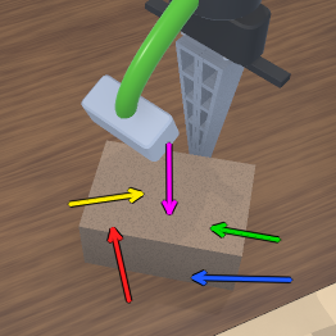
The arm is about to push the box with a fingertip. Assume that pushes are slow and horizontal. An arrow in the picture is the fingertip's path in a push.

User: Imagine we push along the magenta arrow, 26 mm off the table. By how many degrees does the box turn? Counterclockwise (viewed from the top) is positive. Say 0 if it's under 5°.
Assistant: 0
